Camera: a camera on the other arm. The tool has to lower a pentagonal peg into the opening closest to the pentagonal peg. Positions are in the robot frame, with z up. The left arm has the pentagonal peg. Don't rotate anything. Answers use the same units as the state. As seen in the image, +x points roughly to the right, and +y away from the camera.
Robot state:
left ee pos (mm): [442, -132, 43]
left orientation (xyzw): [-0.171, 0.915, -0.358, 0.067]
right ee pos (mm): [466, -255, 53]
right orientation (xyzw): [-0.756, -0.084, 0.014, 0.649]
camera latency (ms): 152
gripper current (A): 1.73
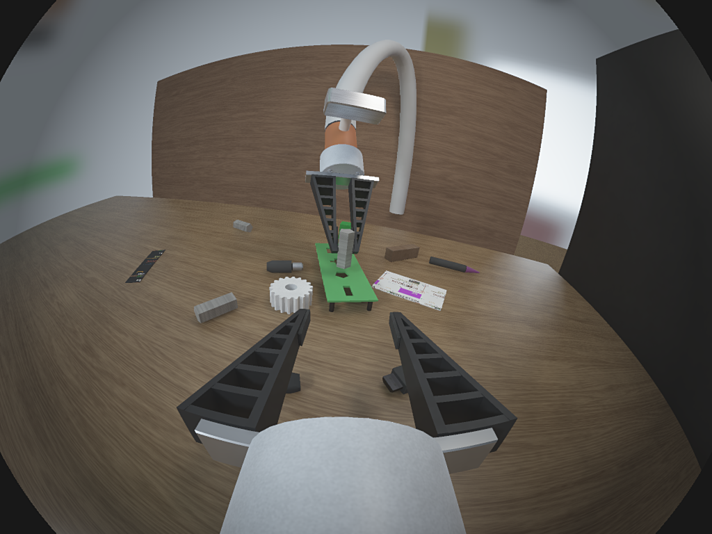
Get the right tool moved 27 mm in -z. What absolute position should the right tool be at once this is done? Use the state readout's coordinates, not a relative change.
[466, -255, 26]
